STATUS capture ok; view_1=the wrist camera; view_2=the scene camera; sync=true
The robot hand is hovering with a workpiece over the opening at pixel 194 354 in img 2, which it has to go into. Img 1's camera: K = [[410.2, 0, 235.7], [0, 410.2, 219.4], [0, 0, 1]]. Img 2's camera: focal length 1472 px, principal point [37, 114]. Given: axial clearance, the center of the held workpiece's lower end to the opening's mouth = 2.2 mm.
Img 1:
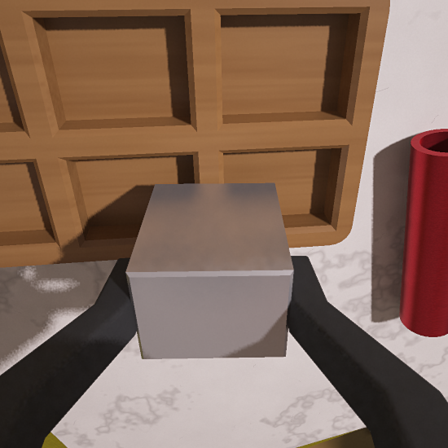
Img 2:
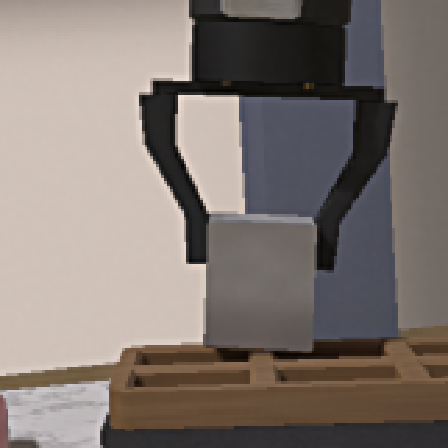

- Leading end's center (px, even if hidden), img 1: [216, 221]

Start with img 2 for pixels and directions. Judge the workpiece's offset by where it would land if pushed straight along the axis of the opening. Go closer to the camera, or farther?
Closer.

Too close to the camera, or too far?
Too far.
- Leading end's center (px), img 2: [256, 343]
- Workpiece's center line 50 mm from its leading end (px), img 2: [261, 226]
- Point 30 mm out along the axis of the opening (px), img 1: [300, 235]

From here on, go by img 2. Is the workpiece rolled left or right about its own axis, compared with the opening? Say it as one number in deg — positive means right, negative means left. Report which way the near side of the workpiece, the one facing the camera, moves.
0
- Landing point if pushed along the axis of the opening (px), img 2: [256, 348]
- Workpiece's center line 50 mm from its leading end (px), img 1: [212, 310]
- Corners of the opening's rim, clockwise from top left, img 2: [142, 349], [248, 345], [249, 360], [138, 364]
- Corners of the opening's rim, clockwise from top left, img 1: [223, 155], [343, 149], [332, 227], [225, 234]
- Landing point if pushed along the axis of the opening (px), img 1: [216, 218]

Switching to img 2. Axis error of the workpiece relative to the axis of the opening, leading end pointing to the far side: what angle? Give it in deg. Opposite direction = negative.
0
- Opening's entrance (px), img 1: [281, 194]
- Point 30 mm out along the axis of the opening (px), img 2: [190, 283]
